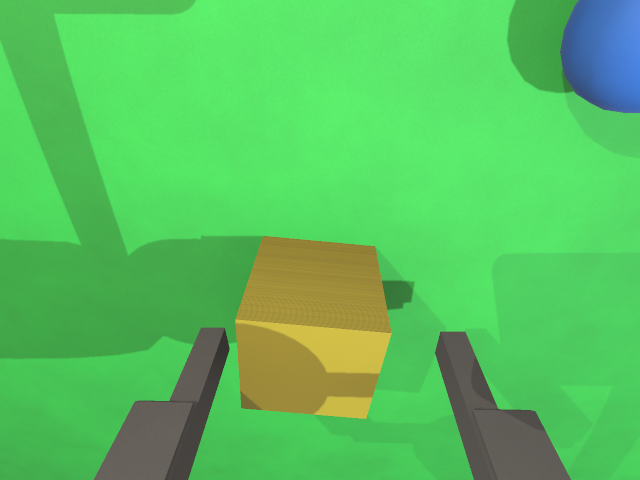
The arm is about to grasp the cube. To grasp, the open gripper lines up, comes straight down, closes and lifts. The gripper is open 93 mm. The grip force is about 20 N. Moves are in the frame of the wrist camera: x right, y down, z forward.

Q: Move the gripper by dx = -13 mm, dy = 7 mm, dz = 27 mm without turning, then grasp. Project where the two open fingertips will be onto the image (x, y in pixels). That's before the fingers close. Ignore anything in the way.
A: (217, 335) and (394, 338)

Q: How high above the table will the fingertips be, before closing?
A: 15 mm

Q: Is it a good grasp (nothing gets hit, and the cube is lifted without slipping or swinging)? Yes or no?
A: Yes

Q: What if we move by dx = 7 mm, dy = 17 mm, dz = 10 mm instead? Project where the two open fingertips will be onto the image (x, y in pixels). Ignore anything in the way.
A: (248, 366) and (446, 370)

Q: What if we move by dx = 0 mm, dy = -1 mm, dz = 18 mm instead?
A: (237, 324) and (424, 327)

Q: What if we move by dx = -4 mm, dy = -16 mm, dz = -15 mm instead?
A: (208, 309) and (441, 312)

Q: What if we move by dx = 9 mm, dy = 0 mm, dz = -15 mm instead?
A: (240, 348) and (474, 353)
